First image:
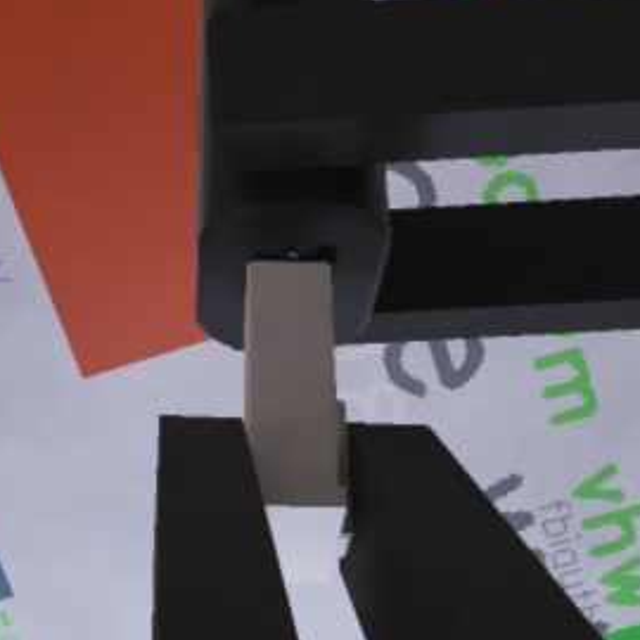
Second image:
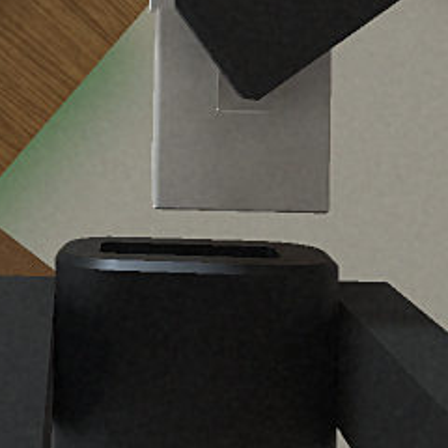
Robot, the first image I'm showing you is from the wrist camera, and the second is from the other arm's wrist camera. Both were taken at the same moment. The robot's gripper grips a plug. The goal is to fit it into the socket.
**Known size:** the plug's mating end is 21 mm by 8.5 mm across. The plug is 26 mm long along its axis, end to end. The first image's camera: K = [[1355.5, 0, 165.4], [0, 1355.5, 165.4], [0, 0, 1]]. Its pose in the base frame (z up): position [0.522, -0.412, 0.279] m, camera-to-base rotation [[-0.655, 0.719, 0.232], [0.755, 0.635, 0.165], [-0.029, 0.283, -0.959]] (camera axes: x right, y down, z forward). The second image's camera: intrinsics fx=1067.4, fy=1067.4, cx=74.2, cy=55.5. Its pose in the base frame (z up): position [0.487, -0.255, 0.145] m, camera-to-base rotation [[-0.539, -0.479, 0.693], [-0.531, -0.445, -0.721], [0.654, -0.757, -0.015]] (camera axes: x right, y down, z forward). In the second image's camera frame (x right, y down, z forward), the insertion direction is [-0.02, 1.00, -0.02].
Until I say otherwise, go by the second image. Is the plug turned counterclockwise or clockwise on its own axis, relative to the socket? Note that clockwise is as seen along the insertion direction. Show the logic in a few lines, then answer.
Across its leading end, its midline runs from [152, 205] to [323, 209]
Matched to the socket, that would run from [152, 205] to [324, 210]
So it's rolled about 2° counterclockwise
Final answer: Counterclockwise
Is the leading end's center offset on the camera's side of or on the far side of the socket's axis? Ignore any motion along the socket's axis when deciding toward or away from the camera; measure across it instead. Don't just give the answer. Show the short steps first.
The second image: leading end at [237, 207], socket at [188, 249]
The first image: leading end at [284, 308], socket at [288, 292]
Let g be the gap along the axis, d the offset away from the second image's camera, and s the offset to the right in the second image
s ≈ 5.9 mm
In the second image it looks 5.3 mm out along the axis: 0.99 g + 0.15 d = 5.3
In the first image it looks -0.5 mm across the axis (right is positive): -0.99 d + 0.15 s = -0.5
Solving: g = 5.1 mm, d = 1.4 mm
Final answer: Far side
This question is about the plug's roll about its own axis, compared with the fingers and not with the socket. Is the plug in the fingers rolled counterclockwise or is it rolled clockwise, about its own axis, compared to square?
Counterclockwise
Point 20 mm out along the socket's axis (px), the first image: [293, 459]
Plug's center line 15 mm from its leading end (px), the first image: [287, 439]
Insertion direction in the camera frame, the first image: [0.03, -0.83, 0.56]
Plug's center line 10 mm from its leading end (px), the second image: [239, 126]
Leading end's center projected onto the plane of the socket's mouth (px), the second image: [237, 249]
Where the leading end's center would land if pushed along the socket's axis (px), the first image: [283, 266]
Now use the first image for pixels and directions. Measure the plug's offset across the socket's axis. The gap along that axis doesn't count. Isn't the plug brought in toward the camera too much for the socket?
Yes
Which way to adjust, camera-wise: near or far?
Far.
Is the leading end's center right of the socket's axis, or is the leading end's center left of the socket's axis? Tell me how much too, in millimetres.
0.5 mm left
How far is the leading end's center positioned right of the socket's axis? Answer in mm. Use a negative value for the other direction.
-0.5
